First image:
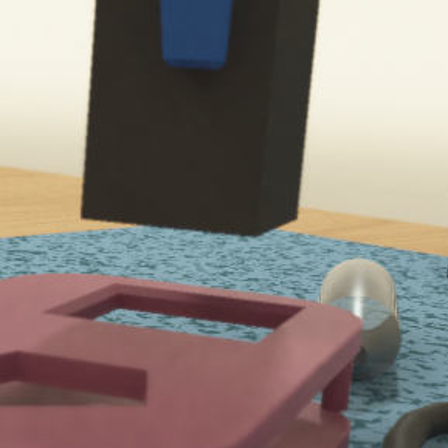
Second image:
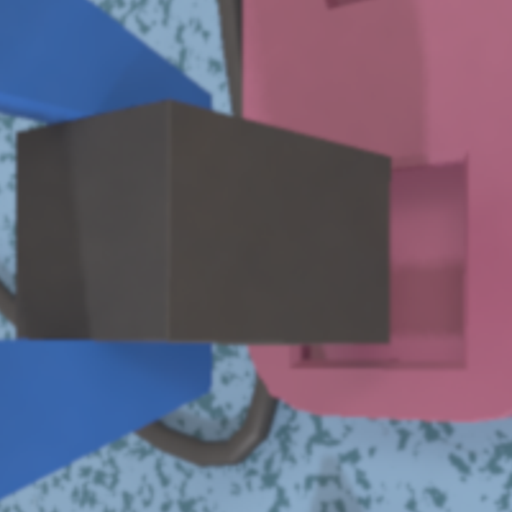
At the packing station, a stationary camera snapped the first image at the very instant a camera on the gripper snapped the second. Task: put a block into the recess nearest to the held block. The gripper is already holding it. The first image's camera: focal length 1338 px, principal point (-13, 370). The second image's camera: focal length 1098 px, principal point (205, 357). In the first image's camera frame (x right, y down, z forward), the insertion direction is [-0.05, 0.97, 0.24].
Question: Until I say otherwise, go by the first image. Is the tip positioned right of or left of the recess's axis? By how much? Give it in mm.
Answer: right, 1.0 mm
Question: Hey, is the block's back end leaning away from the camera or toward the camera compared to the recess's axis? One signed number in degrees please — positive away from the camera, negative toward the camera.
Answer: 0
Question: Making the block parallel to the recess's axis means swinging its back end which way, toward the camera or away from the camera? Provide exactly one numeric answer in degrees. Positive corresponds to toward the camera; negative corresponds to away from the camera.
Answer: 0
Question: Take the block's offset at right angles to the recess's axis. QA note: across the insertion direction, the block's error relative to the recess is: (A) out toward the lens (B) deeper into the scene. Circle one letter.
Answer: A
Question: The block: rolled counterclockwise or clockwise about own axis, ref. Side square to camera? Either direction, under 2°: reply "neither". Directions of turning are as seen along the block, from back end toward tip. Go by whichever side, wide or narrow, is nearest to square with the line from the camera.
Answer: clockwise
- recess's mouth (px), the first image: (178, 309)
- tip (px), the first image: (192, 219)
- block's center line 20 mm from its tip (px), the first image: (202, 102)
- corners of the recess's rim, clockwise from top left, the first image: (52, 312), (119, 285), (296, 307), (249, 339)
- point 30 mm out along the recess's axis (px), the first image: (193, 138)
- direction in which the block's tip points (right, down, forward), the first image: [-0.05, 0.97, 0.24]
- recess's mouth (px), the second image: (373, 264)
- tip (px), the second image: (314, 255)
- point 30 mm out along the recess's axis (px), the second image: (269, 252)
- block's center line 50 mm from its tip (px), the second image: (97, 229)
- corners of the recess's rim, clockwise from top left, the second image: (296, 179), (459, 158), (459, 360), (296, 359)
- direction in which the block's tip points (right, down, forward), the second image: [0.66, 0.00, 0.75]
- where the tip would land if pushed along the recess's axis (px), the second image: (367, 262)
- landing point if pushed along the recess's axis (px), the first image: (184, 311)
